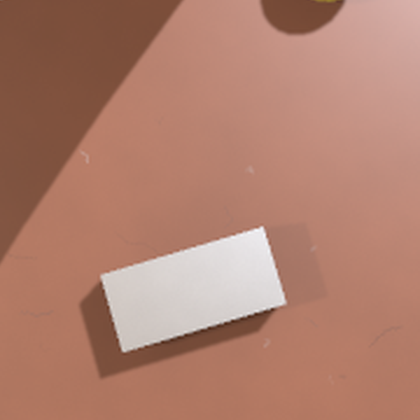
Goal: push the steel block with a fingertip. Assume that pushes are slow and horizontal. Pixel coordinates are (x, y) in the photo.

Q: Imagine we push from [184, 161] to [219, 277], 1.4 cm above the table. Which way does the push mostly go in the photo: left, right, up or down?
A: down

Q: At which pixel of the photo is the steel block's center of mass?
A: [193, 288]

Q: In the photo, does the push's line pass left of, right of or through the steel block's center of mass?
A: Right of it

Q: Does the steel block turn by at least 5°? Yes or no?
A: Yes
